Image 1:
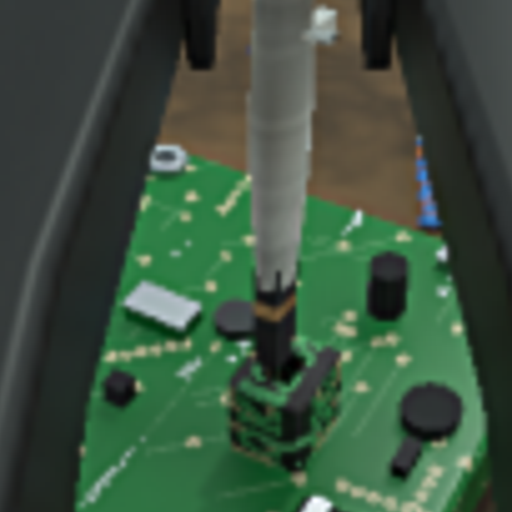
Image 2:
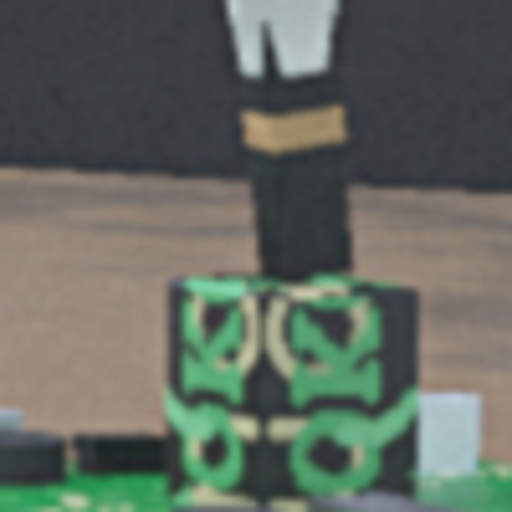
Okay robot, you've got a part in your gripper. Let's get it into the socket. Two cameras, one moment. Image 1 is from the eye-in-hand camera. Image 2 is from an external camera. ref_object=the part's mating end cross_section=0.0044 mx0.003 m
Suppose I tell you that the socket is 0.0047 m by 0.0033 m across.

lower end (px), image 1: (273, 357)
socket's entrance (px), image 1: (285, 366)
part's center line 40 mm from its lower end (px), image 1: (283, 42)
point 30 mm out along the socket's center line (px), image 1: (287, 166)
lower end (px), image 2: (307, 274)
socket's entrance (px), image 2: (293, 281)
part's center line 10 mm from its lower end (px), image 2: (291, 90)
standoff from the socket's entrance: 1 mm
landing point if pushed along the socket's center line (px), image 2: (307, 284)
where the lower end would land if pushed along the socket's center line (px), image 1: (273, 360)

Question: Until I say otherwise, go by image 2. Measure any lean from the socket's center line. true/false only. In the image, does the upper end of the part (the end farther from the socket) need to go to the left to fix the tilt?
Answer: false

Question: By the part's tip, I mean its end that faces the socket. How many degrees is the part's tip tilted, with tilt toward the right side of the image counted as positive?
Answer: 5°

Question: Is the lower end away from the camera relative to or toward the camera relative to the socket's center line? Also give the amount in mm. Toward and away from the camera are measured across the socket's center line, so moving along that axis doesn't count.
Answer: toward, 1 mm

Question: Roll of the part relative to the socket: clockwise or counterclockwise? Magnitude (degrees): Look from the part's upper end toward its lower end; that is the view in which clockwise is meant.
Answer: Unclear from this view: somewhere between 15 degrees clockwise and 14 degrees counterclockwise. I'd look again from closer, or from another side.

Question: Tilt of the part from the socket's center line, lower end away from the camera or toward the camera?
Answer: away

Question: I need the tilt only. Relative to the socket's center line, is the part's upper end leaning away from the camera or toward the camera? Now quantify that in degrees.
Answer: toward, 7 degrees

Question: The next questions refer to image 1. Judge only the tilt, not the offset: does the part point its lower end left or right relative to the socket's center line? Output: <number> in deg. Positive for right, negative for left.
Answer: -1
